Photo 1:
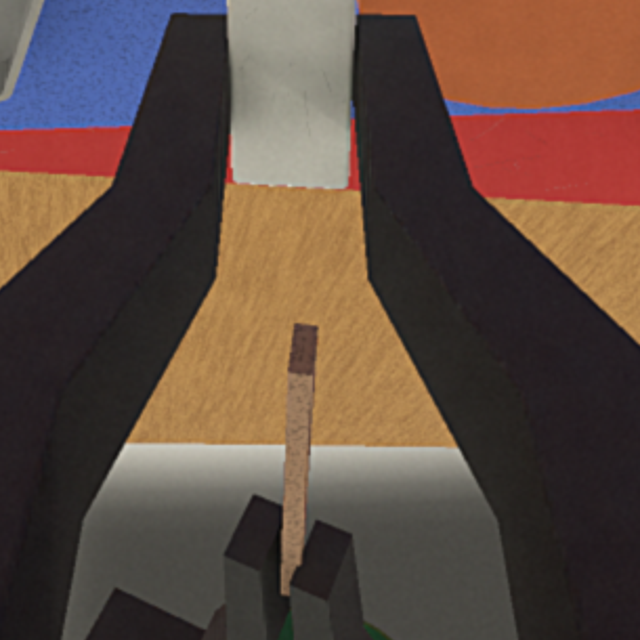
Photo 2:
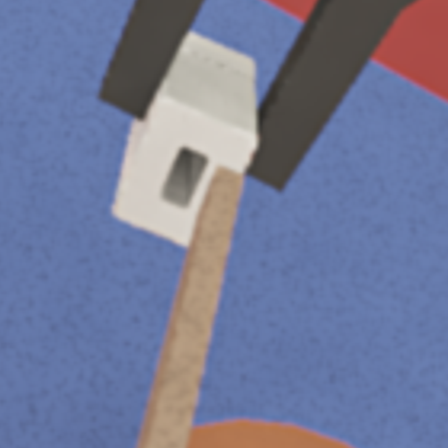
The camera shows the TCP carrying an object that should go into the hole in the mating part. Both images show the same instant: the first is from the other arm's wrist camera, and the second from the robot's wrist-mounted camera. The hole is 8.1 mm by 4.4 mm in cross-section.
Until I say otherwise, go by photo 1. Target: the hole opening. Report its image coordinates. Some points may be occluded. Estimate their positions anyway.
[295, 141]
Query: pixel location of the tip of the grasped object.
[303, 348]
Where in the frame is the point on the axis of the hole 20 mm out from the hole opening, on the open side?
[294, 256]
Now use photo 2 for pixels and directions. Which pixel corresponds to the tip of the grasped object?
[220, 195]
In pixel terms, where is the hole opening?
[183, 177]
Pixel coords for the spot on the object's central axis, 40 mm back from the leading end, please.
[172, 398]
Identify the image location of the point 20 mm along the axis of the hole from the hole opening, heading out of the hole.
[178, 229]
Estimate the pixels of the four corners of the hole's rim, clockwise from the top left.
[180, 143], [211, 156], [187, 211], [156, 198]
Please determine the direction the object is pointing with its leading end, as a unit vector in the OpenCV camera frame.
[0.14, -0.60, 0.79]
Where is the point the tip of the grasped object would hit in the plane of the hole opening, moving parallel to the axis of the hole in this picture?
[222, 126]
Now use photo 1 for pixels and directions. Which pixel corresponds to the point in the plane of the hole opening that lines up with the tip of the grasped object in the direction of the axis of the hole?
[305, 187]
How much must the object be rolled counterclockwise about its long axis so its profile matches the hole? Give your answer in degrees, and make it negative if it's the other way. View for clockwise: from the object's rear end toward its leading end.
-3
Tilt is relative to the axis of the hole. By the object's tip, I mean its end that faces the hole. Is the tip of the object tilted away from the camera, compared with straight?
No
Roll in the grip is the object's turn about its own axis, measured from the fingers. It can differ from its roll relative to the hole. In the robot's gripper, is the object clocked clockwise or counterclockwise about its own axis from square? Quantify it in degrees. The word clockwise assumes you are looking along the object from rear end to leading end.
clockwise, 16°
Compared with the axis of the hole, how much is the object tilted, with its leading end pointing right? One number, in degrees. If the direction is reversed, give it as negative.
1
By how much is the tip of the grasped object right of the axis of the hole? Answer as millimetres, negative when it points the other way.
1
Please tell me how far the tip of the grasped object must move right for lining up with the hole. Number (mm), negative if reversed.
-1
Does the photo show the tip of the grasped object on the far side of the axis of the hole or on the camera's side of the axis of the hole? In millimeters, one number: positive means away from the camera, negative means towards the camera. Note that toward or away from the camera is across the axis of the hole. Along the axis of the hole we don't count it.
-8
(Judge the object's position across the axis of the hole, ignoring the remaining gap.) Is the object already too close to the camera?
Yes
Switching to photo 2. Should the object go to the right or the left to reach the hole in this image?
The left
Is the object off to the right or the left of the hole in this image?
The right
